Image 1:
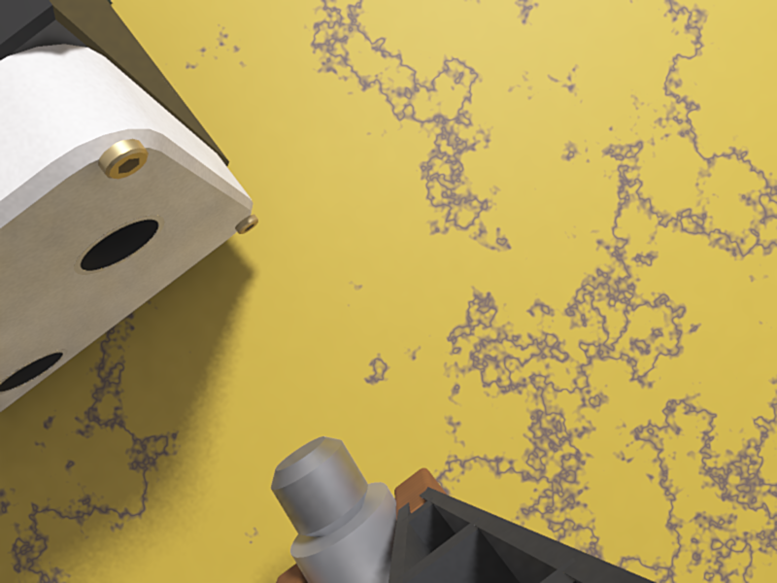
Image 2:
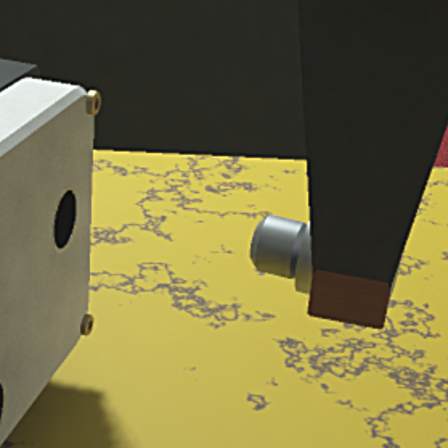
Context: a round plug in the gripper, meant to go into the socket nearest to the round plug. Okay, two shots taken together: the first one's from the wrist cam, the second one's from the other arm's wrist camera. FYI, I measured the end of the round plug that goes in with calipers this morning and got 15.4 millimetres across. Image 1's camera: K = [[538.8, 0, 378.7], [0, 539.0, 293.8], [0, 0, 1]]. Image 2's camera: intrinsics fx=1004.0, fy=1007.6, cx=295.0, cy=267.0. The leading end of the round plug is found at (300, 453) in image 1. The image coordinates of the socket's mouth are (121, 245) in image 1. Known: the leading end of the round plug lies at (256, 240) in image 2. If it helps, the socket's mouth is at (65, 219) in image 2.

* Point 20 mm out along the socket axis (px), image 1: (184, 329)
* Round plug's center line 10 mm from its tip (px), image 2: (292, 249)
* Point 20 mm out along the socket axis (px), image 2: (136, 232)
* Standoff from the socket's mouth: 51.7 mm
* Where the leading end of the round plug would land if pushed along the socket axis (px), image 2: (70, 206)
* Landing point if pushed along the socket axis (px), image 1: (132, 231)

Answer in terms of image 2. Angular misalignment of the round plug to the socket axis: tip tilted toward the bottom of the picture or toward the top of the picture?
Up

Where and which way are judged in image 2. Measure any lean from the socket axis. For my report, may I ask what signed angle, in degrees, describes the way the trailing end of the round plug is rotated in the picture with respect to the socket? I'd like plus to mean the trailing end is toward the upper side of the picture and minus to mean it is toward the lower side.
-3°

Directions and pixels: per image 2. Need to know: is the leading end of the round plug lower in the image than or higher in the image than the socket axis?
Higher

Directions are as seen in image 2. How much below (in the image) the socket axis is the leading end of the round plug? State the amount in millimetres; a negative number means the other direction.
-3.7

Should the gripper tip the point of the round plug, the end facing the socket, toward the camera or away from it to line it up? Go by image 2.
Toward the camera

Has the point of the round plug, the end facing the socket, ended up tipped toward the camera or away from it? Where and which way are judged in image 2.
Away from it

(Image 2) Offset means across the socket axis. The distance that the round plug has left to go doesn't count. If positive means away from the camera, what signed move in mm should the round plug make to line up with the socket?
-2.6 mm

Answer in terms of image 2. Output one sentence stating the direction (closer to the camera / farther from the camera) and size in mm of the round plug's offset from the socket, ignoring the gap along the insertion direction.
The round plug is 2.6 mm farther from the camera.

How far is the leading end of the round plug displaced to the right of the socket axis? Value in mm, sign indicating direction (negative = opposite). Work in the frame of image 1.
+3.1

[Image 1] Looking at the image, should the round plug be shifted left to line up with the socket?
Yes
